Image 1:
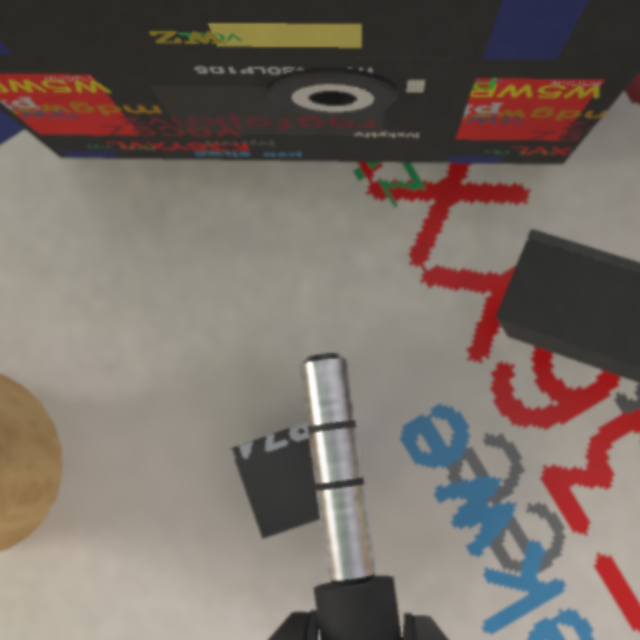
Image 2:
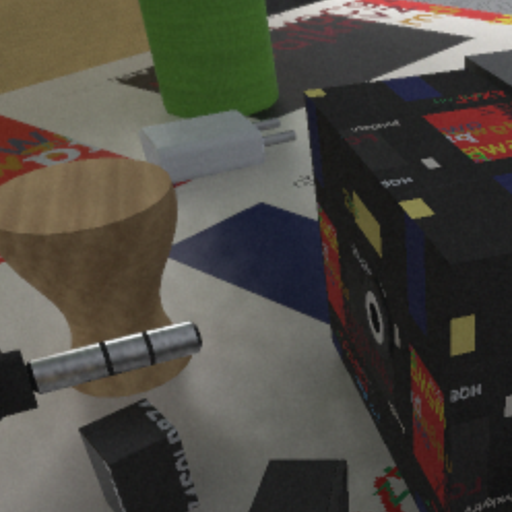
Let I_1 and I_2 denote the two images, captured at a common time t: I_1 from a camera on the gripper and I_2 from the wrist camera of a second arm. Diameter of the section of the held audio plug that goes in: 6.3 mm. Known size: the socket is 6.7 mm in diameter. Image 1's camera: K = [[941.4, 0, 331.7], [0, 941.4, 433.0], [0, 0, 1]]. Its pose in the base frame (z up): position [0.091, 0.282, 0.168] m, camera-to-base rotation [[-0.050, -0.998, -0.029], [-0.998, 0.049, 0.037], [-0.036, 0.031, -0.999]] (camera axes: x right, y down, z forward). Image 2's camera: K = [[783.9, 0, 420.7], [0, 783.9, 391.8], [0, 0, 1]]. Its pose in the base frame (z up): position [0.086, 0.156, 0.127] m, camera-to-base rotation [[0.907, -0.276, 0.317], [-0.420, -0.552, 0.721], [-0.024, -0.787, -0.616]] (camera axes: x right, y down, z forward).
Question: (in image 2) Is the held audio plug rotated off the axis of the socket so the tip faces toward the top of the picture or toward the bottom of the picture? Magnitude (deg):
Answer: up, 2.3 degrees

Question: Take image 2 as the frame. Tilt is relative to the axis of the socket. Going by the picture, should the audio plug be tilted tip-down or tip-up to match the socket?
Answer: tip-down

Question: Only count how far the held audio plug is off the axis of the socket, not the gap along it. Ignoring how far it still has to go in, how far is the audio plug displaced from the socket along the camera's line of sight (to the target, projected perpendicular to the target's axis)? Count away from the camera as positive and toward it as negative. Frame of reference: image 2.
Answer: -2 mm

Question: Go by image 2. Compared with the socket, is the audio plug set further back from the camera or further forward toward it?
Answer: Further forward

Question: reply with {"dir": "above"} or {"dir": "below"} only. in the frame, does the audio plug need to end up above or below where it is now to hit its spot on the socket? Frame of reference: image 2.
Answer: {"dir": "below"}

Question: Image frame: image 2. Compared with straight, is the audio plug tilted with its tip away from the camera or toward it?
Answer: It's tilted with its tip away from the camera.

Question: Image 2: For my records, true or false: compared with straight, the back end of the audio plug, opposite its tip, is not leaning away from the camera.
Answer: True

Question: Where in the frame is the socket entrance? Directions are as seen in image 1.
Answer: [332, 98]

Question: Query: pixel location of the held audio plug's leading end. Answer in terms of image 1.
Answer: [322, 355]

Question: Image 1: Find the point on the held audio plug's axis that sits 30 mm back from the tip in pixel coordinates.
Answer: [353, 582]

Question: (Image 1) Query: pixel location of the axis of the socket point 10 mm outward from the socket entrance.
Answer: [331, 173]

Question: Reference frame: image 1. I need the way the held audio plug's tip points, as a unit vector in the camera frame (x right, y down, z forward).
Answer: [-0.14, -0.99, 0.03]

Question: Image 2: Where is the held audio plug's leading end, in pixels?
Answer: [198, 335]

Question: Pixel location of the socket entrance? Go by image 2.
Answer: [374, 317]

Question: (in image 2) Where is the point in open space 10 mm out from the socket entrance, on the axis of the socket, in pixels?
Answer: [327, 328]

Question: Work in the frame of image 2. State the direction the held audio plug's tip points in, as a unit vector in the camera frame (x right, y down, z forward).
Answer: [0.87, -0.28, 0.41]

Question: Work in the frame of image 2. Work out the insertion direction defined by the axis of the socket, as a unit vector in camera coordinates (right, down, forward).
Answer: [0.94, -0.24, 0.26]

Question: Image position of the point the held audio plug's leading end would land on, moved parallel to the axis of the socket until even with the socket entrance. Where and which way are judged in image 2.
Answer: [372, 298]

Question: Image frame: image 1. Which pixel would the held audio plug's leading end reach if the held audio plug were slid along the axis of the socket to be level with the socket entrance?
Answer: [328, 87]

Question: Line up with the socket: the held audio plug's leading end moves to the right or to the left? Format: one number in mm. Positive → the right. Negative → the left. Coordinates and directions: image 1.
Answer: 1

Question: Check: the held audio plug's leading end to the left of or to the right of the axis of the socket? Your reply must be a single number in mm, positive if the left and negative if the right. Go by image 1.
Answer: 1
